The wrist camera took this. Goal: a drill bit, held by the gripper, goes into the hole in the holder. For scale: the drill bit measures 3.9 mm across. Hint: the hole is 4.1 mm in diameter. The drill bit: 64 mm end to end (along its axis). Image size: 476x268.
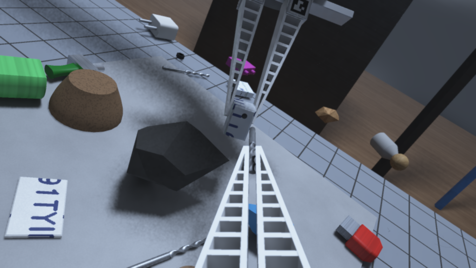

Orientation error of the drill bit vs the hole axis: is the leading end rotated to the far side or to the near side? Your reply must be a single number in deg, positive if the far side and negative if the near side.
3.5

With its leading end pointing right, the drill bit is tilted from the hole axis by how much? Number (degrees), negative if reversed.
3.8

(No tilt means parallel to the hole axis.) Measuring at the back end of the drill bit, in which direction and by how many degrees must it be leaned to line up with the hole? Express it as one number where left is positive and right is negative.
-3.8°
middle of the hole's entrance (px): [244, 116]
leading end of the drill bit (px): [252, 129]
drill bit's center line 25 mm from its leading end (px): [252, 142]
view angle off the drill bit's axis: 17.6°
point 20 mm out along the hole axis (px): [246, 125]
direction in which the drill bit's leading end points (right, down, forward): [0.04, -0.32, 0.95]
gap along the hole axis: 30 mm
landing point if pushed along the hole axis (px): [249, 115]
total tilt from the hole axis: 5.1°
